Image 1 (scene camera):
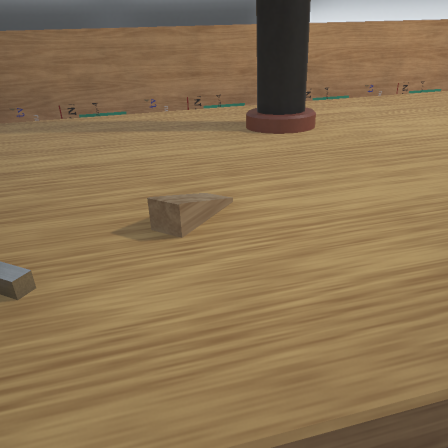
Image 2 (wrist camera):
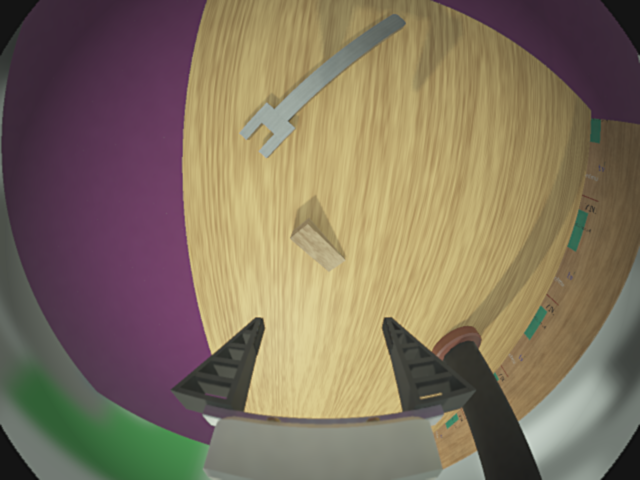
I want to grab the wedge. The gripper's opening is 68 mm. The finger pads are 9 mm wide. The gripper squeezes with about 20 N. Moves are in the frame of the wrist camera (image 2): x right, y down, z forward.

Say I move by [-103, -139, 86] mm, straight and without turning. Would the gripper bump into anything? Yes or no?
Yes

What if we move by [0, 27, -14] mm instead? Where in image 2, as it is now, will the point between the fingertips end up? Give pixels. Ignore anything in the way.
[323, 377]

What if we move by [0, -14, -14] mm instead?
[324, 307]
